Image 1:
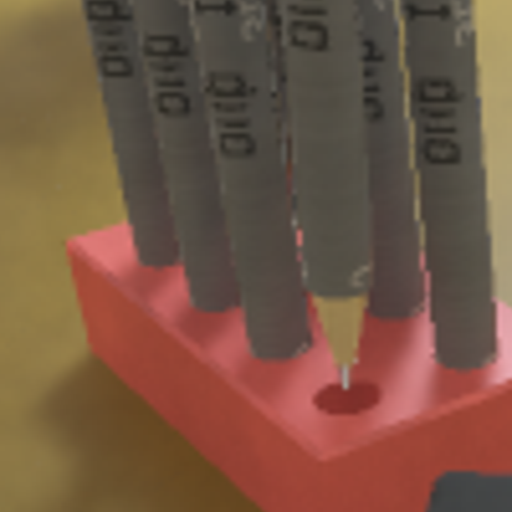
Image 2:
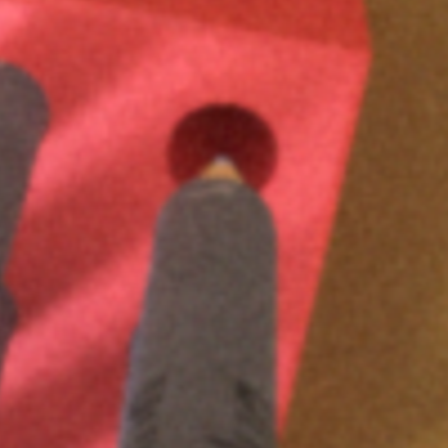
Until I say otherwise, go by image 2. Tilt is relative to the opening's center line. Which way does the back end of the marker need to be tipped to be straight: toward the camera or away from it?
The back end needs to be tipped away from the camera.

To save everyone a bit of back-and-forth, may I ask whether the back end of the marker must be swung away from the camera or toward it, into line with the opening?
Away
